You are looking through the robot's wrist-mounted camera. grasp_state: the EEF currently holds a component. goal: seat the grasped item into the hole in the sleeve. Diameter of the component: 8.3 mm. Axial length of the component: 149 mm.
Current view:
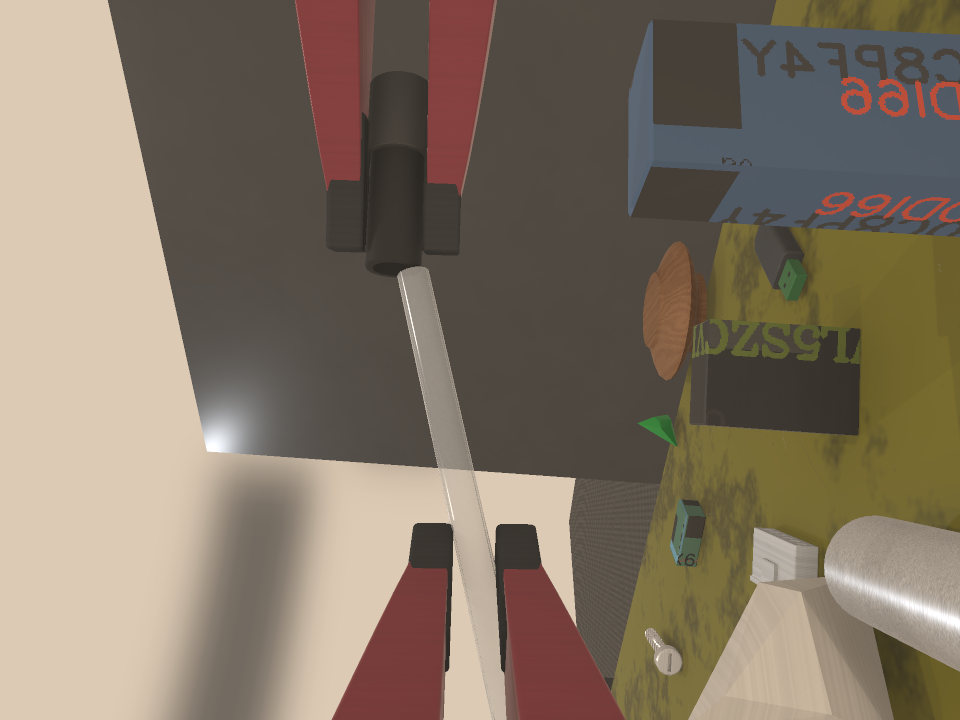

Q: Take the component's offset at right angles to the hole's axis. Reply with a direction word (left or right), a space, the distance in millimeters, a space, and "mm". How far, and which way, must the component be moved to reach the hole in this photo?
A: left 5.2 mm
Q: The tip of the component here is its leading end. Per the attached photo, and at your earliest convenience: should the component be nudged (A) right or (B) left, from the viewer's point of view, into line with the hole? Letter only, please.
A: B
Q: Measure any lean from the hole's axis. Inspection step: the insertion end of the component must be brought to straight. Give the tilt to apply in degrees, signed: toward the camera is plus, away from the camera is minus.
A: 6°
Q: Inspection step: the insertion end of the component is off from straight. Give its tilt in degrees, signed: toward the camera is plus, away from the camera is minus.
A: -6°
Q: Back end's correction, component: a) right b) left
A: b
